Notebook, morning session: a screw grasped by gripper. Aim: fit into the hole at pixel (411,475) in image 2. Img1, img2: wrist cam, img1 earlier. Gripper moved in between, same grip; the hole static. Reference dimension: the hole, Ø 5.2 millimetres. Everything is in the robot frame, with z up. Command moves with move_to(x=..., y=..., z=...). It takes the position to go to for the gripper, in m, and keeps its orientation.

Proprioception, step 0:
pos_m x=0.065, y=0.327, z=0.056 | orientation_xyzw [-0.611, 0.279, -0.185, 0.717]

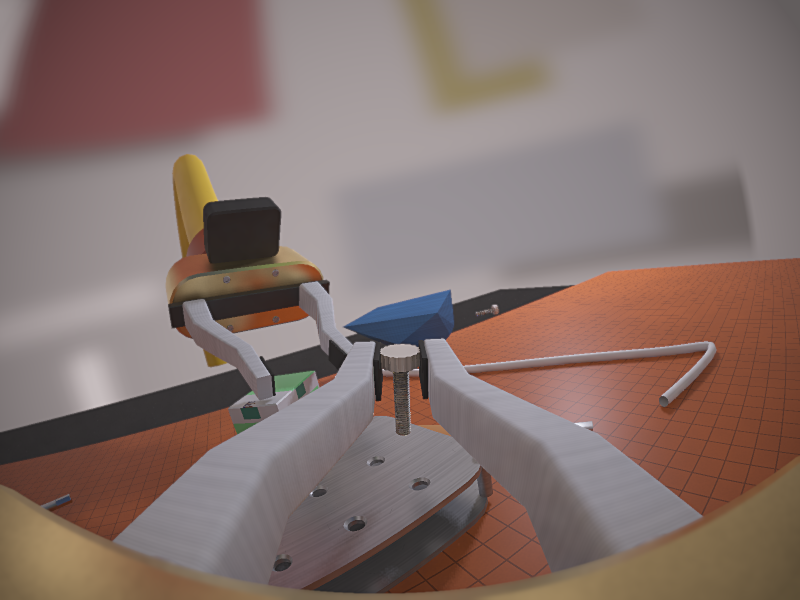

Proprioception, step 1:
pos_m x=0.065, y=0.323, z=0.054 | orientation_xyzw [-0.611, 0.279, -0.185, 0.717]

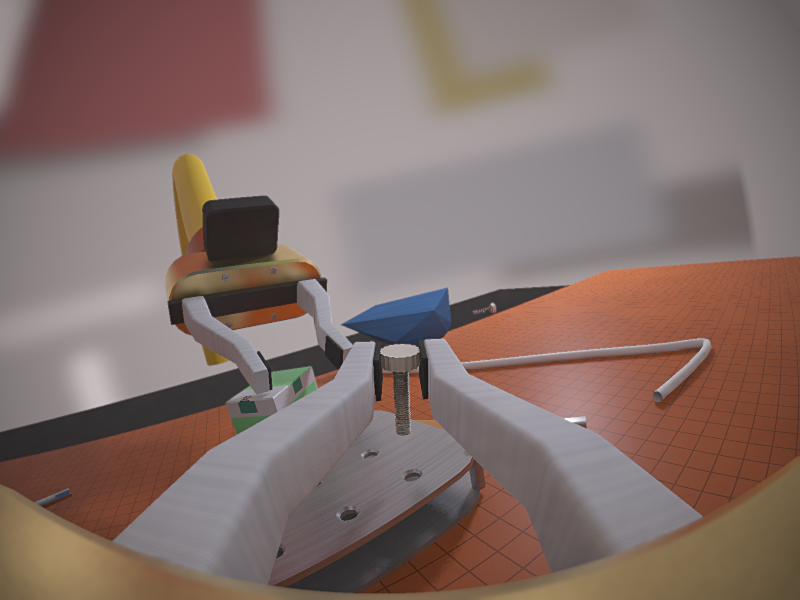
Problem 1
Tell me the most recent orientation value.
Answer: [-0.611, 0.279, -0.185, 0.717]
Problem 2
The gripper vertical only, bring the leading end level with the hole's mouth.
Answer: move_to(x=0.065, y=0.323, z=0.041)
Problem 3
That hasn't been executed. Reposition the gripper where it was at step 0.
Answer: move_to(x=0.065, y=0.327, z=0.056)
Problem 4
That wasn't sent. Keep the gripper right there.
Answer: move_to(x=0.065, y=0.323, z=0.054)
